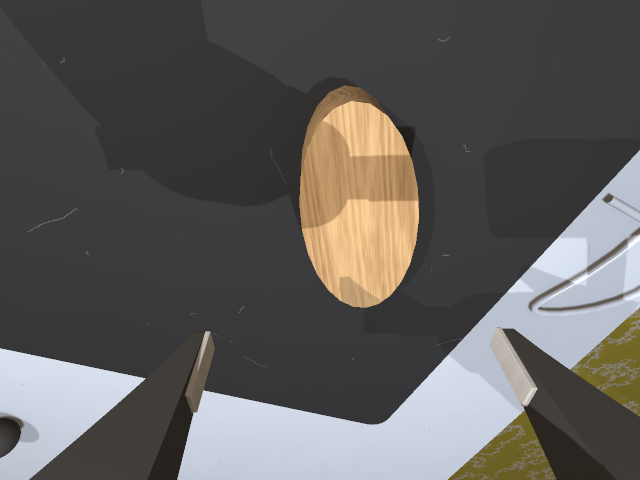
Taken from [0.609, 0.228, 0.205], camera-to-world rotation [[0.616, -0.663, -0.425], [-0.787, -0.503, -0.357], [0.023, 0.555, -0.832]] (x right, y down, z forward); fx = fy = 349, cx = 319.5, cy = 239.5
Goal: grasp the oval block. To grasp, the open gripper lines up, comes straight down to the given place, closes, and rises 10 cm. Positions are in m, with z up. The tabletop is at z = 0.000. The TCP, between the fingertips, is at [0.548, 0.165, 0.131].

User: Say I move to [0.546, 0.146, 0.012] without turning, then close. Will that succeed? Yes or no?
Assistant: Yes

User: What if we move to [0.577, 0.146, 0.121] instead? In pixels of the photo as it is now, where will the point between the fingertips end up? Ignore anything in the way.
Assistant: [454, 288]

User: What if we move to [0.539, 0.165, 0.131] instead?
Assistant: [335, 353]
